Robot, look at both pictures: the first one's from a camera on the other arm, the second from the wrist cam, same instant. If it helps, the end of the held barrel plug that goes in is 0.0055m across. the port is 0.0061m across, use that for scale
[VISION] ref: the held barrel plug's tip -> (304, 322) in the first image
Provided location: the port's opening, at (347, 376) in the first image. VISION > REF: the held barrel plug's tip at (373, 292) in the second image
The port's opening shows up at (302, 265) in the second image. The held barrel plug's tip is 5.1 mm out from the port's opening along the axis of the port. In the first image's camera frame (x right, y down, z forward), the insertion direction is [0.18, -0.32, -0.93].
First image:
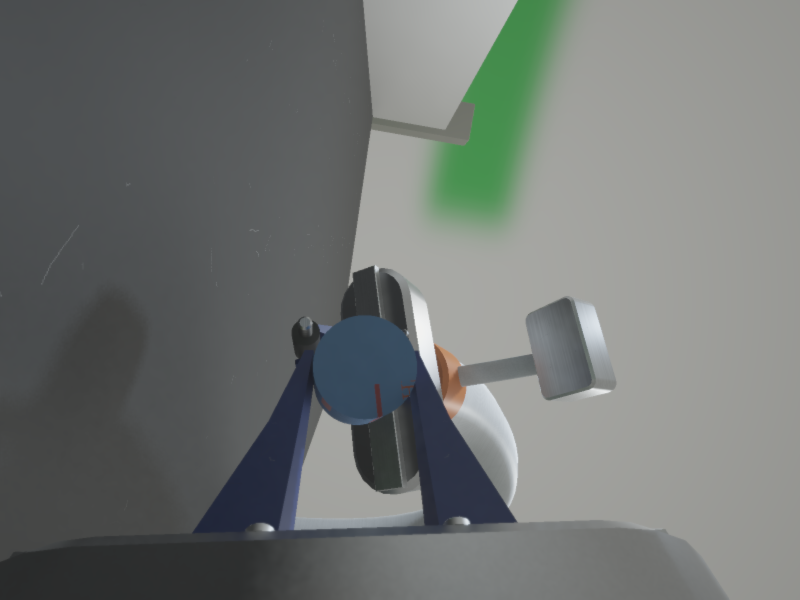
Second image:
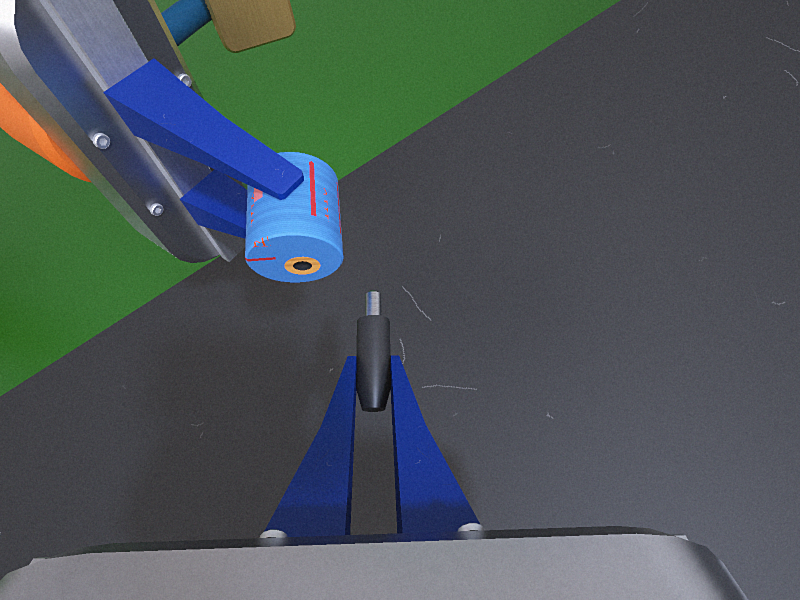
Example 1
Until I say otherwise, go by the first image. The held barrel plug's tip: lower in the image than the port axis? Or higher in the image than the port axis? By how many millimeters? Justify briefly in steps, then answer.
Tip at (304, 322), port at (347, 376)
Gap along the axis ≈ 5.1 mm
Pushed straight in, it lands at (304, 318)
Its miss has a component of 56.6 px up in the image
Scale that way ≈ 2.71 px/mm
Offset = 56.6 / 2.71 = 20.9 mm
So: Higher, 20.9 mm
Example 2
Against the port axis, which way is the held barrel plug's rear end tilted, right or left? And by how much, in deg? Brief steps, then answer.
Tip at (304, 322)
30 mm back along its center line: (307, 346)
If it were straight, that would be at (306, 340)
The difference has a component of 0.7 px right
At about 2.32 px/mm, that's 0.7 / 2.32 = 0.3 mm
Its rear end leans asin(0.3 / 30) = 1° that way, so its tip points left
So: Right, 1 degree
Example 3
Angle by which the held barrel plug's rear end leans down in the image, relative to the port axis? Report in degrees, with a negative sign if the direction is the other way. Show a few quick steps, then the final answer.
Tip at (304, 322)
30 mm back along its center line: (307, 346)
If it were straight, that would be at (306, 340)
The difference has a component of 5.9 px down in the image
At about 2.23 px/mm, that's 5.9 / 2.23 = 2.6 mm
Its rear end leans asin(2.6 / 30) = 5° that way, so its tip points up in the image
So: 5
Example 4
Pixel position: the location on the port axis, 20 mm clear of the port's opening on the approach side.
(344, 384)
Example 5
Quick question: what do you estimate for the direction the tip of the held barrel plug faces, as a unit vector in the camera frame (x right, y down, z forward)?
[0.17, -0.40, -0.90]
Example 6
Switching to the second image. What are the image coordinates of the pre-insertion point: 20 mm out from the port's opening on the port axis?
(304, 322)
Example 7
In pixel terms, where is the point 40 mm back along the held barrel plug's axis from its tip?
(373, 406)
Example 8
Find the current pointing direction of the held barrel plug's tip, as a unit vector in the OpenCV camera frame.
[-0.03, -0.90, 0.43]
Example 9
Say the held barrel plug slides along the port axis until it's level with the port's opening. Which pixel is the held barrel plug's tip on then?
(372, 280)
